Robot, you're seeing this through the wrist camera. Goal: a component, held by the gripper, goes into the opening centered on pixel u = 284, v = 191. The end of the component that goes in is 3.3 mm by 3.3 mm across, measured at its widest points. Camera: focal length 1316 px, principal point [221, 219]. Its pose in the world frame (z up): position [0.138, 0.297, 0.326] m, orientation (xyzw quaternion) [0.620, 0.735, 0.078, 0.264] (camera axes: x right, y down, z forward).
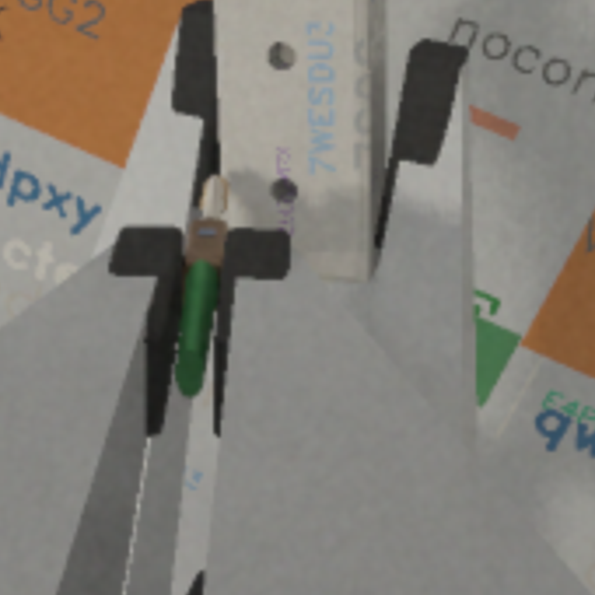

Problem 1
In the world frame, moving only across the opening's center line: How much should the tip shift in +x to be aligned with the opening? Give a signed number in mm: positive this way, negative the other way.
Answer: 0.8
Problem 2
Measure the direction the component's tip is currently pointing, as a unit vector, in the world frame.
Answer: [0.16, -0.23, -0.96]
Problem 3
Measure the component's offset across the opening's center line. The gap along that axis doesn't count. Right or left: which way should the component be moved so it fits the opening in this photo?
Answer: right
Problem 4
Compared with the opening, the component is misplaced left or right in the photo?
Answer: Left
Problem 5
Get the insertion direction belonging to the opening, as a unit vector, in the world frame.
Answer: [0.13, 0.01, -0.99]
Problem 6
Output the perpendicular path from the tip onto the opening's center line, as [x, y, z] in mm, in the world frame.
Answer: [0.8, 8.3, 0.2]
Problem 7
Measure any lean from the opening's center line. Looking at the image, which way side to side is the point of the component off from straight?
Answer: Left
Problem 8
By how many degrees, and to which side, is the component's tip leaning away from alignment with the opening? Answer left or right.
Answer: 14 degrees, left
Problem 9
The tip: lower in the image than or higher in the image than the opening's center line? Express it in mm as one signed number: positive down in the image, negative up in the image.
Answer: -1.9
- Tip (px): [216, 186]
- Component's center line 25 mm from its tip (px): [207, 251]
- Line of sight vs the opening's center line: 23°
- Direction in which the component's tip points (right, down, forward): [0.04, -0.33, 0.94]
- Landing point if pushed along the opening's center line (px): [229, 173]
